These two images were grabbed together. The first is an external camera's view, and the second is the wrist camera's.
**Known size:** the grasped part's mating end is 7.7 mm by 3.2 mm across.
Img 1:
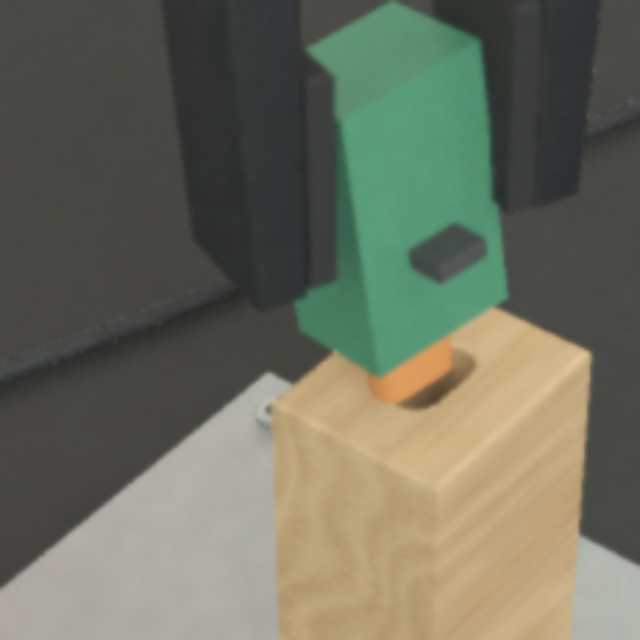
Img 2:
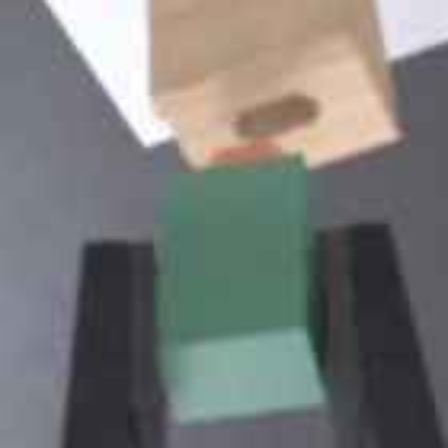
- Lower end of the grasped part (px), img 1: [412, 378]
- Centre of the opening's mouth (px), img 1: [431, 375]
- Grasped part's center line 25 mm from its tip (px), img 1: [374, 112]
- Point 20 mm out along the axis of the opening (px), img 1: [435, 175]
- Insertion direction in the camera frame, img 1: [0.08, 0.78, 0.61]
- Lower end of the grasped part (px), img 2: [247, 157]
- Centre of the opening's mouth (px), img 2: [277, 119]
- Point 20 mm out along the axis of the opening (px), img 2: [293, 271]
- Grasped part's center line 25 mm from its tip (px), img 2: [240, 337]
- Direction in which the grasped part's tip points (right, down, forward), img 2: [0.02, -0.67, 0.75]
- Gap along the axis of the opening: 3 mm
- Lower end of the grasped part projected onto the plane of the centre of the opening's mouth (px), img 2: [245, 137]
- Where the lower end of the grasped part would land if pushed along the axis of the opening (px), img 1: [411, 404]
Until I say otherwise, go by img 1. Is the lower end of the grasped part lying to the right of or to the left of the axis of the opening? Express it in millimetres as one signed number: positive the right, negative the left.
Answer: -2
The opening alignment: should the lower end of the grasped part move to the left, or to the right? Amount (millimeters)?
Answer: Right, 2 mm
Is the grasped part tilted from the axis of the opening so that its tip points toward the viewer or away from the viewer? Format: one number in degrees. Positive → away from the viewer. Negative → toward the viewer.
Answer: -3
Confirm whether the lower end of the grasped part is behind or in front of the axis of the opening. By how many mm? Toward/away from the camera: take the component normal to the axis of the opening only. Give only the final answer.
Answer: In front, 4 mm
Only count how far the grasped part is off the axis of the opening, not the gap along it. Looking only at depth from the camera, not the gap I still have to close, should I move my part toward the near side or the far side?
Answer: Toward the far side.
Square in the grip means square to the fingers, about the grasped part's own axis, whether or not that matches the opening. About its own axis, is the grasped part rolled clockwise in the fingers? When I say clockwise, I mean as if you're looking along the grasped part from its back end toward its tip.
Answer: No
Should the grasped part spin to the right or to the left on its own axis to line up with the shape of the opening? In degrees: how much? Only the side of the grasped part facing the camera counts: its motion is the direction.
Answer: Right, 11°
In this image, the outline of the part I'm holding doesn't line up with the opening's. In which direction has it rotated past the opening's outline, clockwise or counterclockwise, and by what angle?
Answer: Clockwise, 11°.
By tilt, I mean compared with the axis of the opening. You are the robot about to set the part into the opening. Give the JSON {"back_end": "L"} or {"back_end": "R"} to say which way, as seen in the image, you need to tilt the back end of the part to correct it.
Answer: {"back_end": "R"}
